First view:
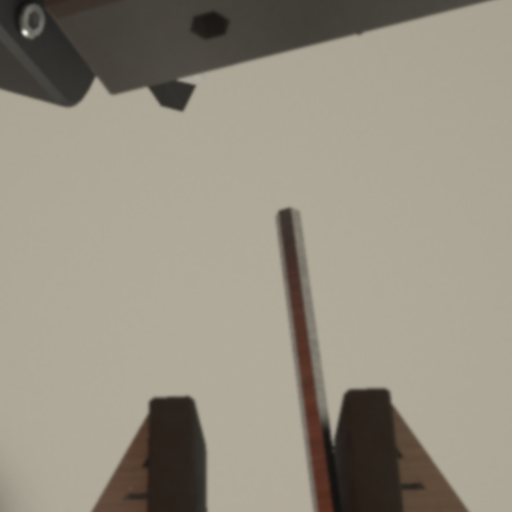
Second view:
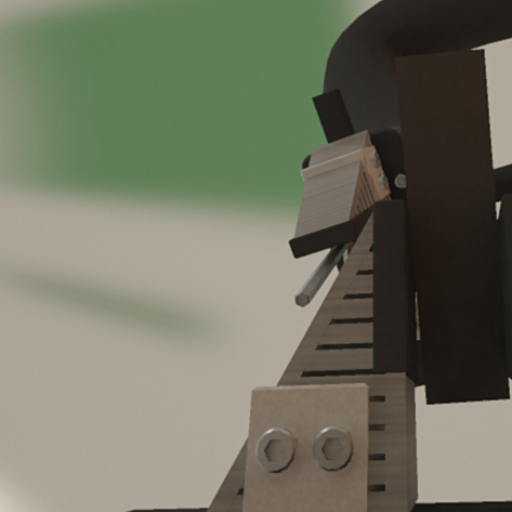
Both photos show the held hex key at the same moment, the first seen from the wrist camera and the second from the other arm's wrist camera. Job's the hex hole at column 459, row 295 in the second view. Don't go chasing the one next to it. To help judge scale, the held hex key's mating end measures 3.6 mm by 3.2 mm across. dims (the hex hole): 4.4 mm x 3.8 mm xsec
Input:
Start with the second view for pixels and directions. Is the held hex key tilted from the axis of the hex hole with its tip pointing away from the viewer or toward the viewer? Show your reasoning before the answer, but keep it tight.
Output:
Tip at (301, 300)
30 mm back along its center line: (331, 259)
If it were straight, that would be at (327, 265)
The difference has a component of 6.7 px toward the viewer
At about 3.6 px/mm, that's 6.7 / 3.6 = 1.9 mm
Its tail end leans asin(1.9 / 30) = 4° that way, so its tip points away from the viewer
Answer: Away

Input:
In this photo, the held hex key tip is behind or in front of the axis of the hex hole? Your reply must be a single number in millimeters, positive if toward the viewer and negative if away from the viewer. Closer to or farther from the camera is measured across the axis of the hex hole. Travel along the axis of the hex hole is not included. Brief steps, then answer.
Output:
The second view: tip at (301, 300), hex hole at (459, 295)
The first view: tip at (287, 212), hex hole at (209, 25)
Let g be the gap along the axis, d the offset away from the second view's camera, and s the offset to the right in the second view
s ≈ -31.5 mm
In the second view it looks 3.3 mm out along the axis: 0.31 g - 0.86 d - 0.41 s = 3.3
In the first view it looks 24.8 mm out along the axis: 0.77 g + 0.39 d - 0.51 s = 24.8
Solving: g = 4.8 mm, d = 12.9 mm
Answer: -12.9

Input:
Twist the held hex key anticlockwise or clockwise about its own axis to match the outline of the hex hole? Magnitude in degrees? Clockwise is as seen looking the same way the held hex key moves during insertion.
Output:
2° clockwise

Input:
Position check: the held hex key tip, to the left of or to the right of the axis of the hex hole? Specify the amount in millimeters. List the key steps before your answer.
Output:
Tip at (301, 300), hex hole at (459, 295)
Gap along the axis ≈ 4.9 mm
Pushed straight in, it lands at (296, 307)
Its miss has a component of 151.8 px to the left
Scale that way ≈ 4.81 px/mm
Offset = 151.8 / 4.81 = 31.6 mm
Answer: 31.6 mm left

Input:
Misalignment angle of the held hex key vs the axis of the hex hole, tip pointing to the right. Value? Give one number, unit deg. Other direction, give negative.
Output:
-1
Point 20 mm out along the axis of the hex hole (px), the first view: (220, 199)
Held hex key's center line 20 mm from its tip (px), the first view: (305, 344)
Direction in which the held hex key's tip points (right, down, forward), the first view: [-0.09, -0.94, 0.33]
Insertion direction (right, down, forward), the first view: [-0.06, -0.96, 0.28]
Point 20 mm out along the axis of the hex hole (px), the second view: (455, 270)
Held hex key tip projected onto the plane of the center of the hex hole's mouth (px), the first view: (284, 181)

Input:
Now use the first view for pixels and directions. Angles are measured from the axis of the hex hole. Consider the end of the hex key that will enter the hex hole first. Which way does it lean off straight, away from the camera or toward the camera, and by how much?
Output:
Away from the camera, 3°

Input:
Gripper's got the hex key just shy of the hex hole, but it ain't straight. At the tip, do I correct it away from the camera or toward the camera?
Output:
Toward

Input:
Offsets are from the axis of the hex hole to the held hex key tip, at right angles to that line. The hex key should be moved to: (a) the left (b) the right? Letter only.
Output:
a
